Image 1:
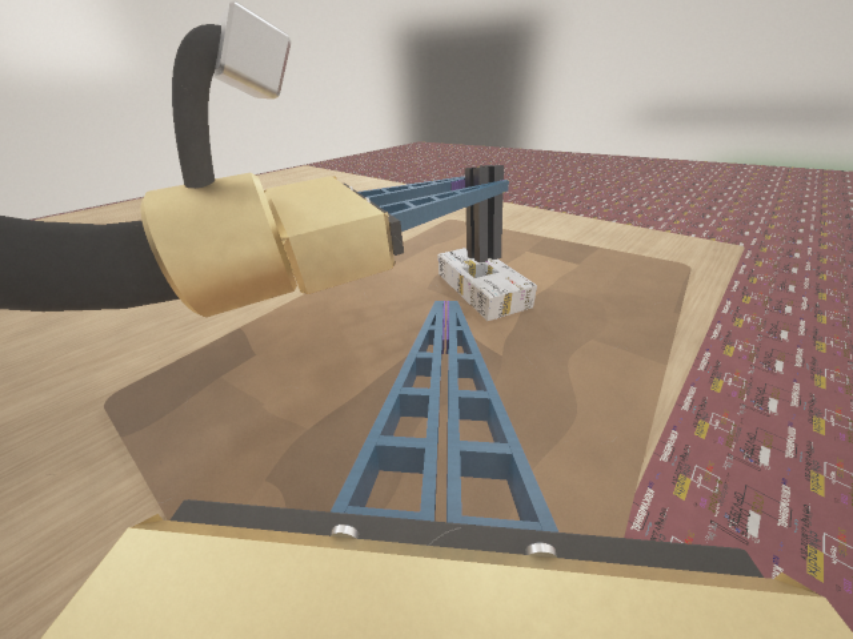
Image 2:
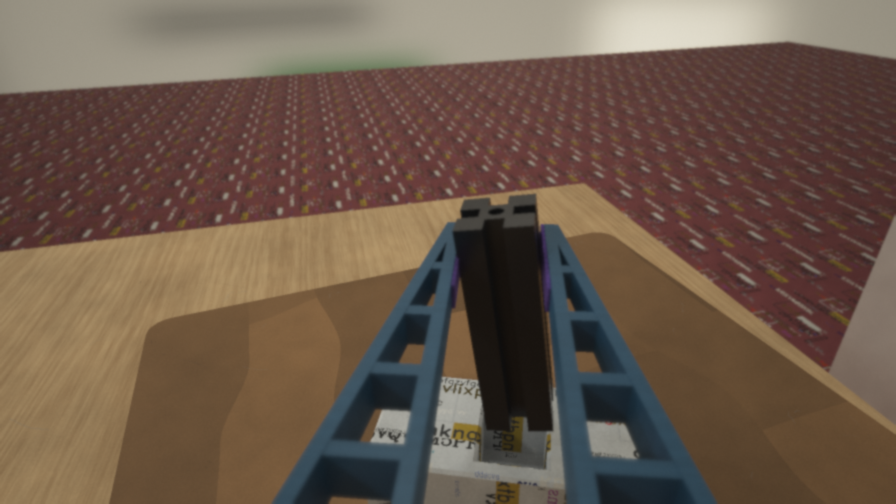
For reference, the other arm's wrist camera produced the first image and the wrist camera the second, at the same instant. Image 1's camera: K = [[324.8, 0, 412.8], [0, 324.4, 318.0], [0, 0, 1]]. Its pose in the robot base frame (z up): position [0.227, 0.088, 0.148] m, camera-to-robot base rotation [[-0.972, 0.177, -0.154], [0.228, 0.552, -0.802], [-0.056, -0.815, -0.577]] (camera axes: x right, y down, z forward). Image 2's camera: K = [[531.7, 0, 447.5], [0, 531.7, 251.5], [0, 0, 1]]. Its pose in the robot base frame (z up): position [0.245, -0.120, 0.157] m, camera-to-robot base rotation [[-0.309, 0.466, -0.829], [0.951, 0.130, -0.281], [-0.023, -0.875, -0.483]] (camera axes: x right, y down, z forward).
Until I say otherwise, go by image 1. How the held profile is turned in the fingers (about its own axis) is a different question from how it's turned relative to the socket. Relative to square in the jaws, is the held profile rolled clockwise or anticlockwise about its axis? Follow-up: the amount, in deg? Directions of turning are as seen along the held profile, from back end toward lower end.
4° clockwise

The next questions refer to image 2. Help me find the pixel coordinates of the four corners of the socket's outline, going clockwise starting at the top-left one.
(483, 407), (547, 414), (547, 467), (476, 458)

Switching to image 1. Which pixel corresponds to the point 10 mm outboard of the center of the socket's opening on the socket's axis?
(480, 258)

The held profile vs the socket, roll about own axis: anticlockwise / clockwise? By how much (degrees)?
0°

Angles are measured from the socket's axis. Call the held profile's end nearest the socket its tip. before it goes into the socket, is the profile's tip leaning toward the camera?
yes

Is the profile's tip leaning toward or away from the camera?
It's leaning toward the camera.

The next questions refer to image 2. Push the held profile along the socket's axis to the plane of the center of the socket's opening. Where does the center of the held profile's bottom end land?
(519, 431)

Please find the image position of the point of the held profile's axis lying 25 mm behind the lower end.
(513, 343)

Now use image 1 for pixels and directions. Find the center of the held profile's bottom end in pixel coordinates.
(483, 257)

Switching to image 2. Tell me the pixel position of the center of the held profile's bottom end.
(521, 406)

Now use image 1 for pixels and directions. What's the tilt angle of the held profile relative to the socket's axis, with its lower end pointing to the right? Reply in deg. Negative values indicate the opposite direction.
+4

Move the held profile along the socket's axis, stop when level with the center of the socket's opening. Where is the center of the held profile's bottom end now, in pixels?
(482, 269)

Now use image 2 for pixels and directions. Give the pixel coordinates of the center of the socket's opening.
(513, 435)

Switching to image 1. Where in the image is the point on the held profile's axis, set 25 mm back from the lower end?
(483, 226)

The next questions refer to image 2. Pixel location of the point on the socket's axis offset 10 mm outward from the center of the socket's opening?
(514, 413)

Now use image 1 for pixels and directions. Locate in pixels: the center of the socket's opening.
(479, 269)

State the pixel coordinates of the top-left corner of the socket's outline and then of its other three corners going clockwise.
(462, 267), (483, 261), (498, 271), (475, 277)

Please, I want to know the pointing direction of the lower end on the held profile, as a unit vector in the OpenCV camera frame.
[0.10, 0.88, 0.46]
